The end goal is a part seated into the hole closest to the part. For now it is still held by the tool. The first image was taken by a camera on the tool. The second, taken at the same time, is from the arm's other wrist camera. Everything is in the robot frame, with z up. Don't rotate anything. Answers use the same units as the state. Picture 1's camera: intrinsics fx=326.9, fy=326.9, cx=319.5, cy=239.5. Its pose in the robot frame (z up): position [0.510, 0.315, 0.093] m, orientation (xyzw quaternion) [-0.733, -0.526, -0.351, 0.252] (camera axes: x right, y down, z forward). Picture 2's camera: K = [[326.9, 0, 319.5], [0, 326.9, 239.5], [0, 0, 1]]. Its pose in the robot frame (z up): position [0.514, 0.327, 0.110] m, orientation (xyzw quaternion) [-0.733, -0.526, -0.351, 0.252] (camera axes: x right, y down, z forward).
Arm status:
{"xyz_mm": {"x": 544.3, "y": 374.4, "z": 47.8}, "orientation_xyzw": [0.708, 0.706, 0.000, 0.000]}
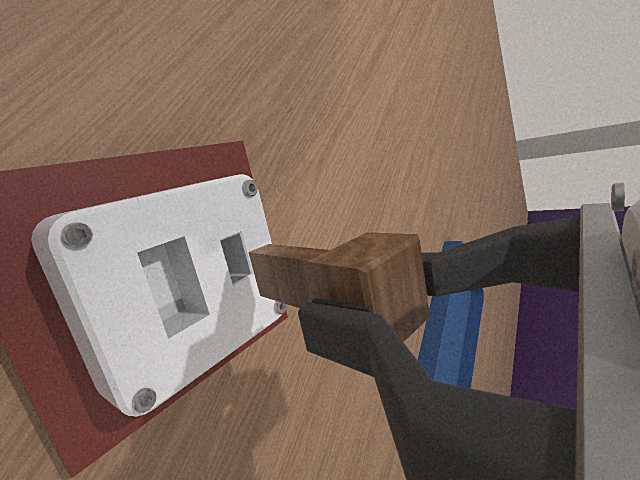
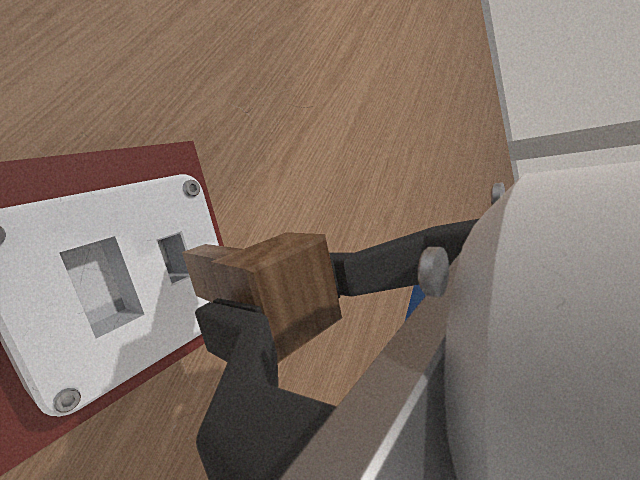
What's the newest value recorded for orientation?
[0.708, 0.706, 0.000, 0.000]

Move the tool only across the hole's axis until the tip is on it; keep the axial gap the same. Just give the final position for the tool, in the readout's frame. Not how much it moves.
{"x": 540.4, "y": 373.6, "z": 47.8}
